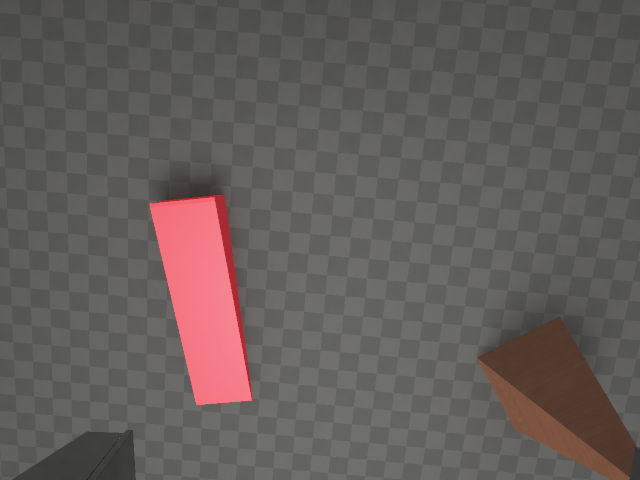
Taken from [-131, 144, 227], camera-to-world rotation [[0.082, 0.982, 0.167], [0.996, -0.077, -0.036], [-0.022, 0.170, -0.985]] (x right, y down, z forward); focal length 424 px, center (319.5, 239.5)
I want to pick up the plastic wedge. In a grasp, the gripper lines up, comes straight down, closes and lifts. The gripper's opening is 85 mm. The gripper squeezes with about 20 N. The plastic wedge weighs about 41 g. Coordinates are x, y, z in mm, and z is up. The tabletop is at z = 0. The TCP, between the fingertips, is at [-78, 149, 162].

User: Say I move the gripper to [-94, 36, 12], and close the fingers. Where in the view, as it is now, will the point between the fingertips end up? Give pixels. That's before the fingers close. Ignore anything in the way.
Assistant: [130, 255]

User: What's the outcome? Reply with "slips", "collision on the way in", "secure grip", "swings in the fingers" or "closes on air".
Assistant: collision on the way in

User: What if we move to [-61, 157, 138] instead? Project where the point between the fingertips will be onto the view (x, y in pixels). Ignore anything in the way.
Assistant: [408, 464]

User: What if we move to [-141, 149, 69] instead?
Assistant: [339, 137]

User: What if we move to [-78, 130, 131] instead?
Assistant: [286, 389]

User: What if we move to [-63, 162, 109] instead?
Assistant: [405, 390]
